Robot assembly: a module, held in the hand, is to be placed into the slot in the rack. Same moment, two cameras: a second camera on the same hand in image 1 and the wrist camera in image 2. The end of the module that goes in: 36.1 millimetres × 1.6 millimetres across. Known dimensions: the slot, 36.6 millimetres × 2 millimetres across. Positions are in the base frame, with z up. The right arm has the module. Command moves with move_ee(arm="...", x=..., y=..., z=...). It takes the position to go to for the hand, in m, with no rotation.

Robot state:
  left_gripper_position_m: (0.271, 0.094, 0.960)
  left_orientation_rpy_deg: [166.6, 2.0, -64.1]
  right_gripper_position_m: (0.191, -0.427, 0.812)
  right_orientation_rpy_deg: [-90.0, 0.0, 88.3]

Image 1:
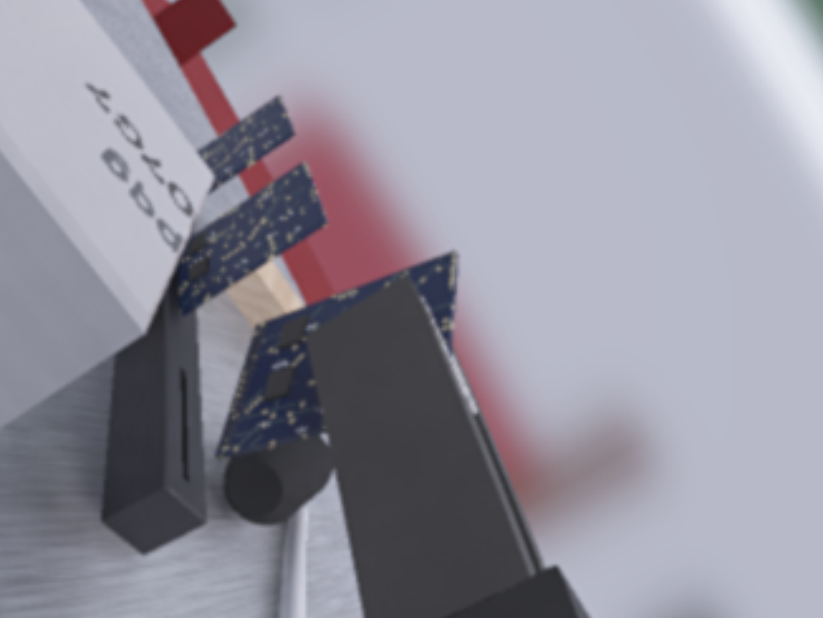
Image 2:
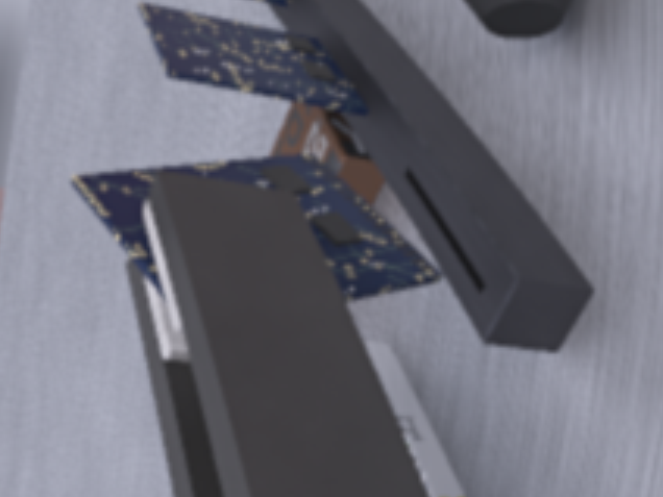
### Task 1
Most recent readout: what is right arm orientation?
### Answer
[-90.0, 0.0, 88.3]

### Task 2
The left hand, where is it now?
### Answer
(0.271, 0.094, 0.960)
